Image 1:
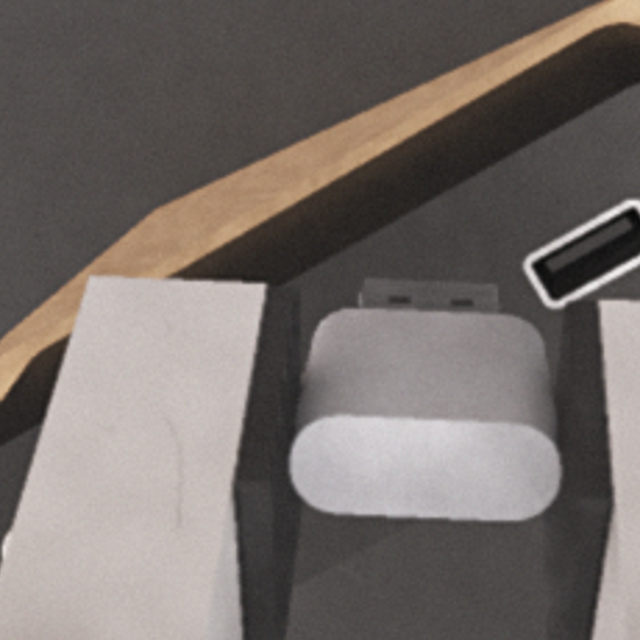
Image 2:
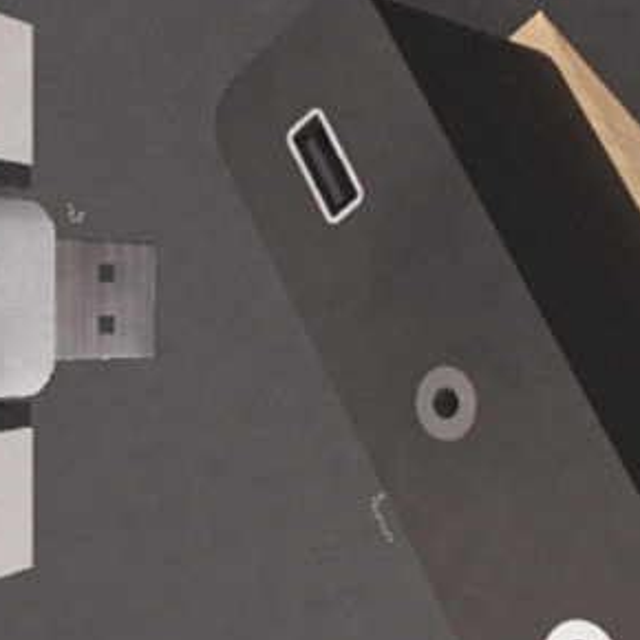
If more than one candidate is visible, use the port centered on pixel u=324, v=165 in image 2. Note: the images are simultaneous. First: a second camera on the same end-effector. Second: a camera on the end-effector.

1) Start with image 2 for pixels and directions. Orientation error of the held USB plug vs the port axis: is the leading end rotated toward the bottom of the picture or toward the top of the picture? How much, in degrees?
0.0°

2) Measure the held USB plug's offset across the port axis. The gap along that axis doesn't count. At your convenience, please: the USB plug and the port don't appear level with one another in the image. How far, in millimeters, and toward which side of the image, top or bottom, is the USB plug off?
Toward the bottom, 17 mm

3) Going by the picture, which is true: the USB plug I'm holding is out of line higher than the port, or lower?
lower

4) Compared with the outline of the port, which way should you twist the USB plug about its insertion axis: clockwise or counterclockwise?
Twist it counterclockwise.

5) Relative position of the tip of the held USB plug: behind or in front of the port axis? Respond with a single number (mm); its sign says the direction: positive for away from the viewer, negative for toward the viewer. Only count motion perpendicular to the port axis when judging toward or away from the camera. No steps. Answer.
0

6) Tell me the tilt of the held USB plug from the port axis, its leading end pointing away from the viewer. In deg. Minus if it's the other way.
0.0
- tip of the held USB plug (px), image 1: (429, 304)
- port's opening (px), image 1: (593, 254)
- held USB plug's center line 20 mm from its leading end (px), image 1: (427, 388)
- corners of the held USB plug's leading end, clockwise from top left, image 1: (363, 277), (498, 283), (495, 331), (361, 325)
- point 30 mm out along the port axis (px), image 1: (625, 356)
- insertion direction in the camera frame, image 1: [0.01, -0.27, 0.96]
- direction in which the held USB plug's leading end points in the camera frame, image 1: [0.01, -0.27, 0.96]
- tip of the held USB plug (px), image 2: (140, 300)
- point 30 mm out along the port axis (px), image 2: (102, 132)
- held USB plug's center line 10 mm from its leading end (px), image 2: (50, 298)
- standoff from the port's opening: 24 mm
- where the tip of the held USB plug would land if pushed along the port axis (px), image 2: (312, 302)
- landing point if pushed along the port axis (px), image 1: (431, 229)

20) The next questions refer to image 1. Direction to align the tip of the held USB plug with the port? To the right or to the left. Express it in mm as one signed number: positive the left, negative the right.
-16

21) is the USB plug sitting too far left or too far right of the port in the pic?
too far left
